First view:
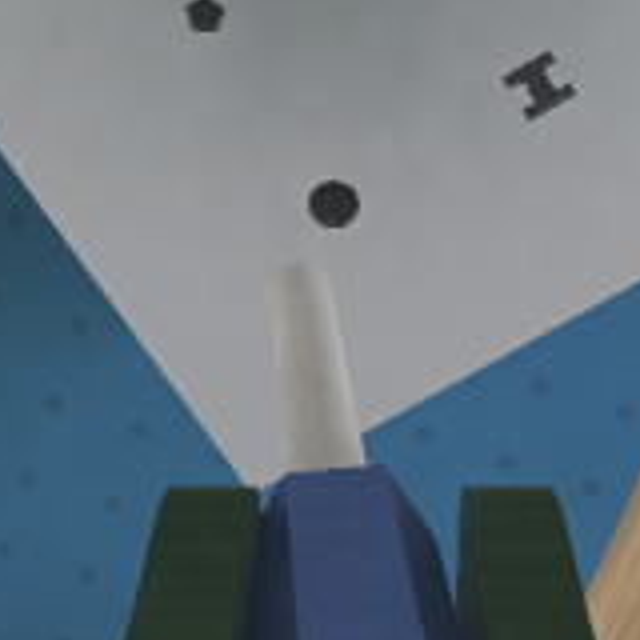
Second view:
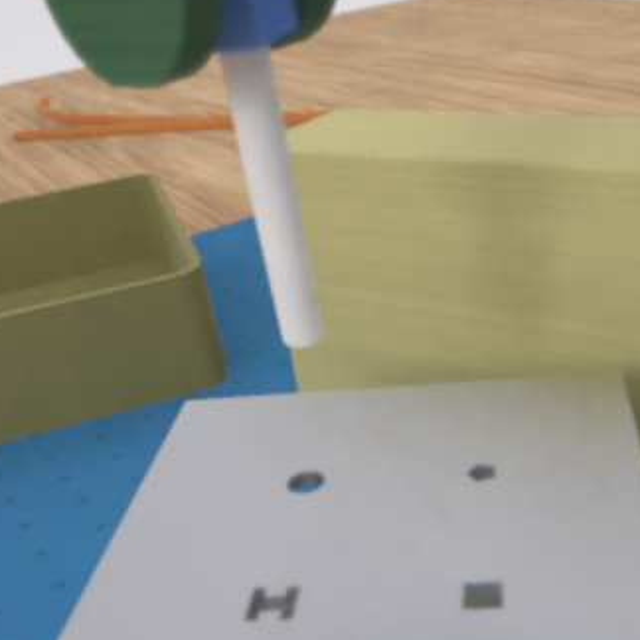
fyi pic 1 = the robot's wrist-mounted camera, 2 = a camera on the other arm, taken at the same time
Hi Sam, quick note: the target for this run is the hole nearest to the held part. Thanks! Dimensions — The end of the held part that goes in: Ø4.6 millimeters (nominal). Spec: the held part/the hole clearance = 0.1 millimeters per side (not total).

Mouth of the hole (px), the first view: (333, 204)
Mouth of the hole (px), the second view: (306, 482)
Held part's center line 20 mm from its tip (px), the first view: (320, 427)
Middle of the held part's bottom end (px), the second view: (303, 335)
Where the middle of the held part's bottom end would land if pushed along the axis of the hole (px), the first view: (309, 183)
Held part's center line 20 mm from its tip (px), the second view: (267, 162)

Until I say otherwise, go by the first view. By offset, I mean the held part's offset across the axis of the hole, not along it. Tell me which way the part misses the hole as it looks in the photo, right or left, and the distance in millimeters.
Left, 2 millimeters

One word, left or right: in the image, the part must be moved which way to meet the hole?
right
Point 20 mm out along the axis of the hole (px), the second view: (274, 334)
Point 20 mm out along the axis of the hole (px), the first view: (328, 320)
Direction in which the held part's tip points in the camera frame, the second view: [0.11, 0.74, 0.66]

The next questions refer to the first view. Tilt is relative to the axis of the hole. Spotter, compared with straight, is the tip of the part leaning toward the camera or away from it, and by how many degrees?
Away from the camera, 5.6°

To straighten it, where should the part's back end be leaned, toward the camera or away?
It should be leaned away from the camera.
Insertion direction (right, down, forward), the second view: [0.12, 0.83, 0.55]
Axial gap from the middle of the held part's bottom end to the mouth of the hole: 19 mm
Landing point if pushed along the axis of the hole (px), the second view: (330, 477)
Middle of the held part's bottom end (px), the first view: (300, 290)

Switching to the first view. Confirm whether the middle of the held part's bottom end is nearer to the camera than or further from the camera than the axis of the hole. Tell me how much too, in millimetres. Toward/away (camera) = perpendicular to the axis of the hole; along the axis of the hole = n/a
Nearer, 2 mm

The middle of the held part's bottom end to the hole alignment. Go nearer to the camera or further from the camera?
Further

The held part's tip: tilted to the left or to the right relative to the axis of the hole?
Left

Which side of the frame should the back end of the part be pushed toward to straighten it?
Left

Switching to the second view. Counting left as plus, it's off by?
-3 mm

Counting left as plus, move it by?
3 mm
